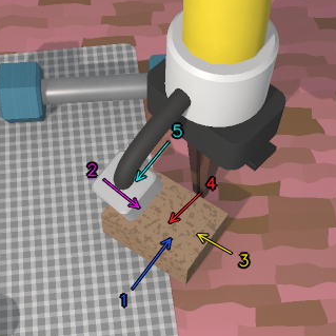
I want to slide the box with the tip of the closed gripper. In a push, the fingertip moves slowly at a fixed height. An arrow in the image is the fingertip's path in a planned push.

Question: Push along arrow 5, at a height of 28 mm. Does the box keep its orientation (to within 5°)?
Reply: No.
